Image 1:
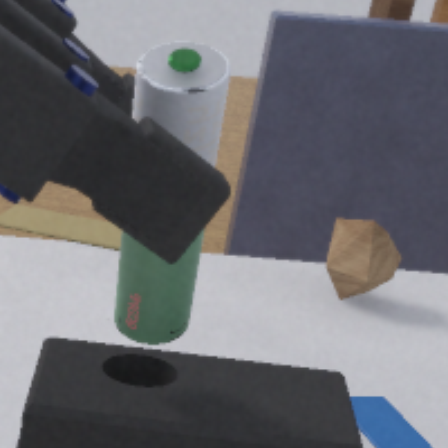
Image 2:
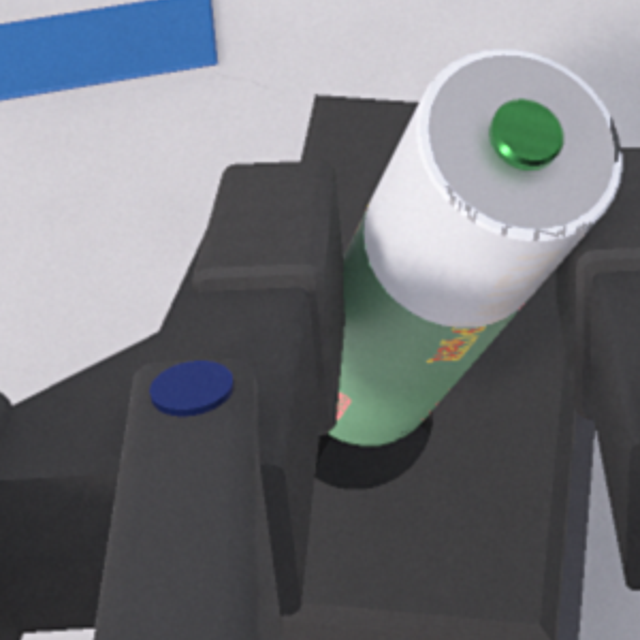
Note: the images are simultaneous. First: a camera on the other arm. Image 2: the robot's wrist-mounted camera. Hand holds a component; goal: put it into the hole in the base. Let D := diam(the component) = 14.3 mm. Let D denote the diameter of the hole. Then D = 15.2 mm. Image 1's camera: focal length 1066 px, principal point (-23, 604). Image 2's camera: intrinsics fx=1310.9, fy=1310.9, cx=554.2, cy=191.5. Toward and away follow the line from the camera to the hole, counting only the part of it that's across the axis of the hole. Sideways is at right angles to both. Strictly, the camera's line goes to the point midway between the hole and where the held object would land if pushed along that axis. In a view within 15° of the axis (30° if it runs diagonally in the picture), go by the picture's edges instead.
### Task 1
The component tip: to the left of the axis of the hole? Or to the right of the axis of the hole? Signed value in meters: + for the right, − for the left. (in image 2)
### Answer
0.0019
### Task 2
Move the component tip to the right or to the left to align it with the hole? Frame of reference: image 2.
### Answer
left
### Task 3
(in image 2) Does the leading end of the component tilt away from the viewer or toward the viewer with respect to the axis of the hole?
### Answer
away
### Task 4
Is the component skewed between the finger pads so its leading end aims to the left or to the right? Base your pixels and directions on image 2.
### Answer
left
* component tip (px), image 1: (151, 320)
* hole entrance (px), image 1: (140, 370)
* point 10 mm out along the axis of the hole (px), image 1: (147, 322)
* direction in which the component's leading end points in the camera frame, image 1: [0.03, 0.56, 0.83]
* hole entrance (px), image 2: (360, 419)
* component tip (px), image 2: (366, 374)
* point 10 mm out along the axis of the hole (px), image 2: (347, 382)
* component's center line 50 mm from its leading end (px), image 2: (523, 139)
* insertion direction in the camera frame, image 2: [0.00, 0.51, 0.86]
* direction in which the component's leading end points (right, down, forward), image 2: [-0.33, 0.43, 0.84]
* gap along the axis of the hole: 0.0111 m
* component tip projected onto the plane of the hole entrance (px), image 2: (379, 416)
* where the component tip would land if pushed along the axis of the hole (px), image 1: (142, 374)
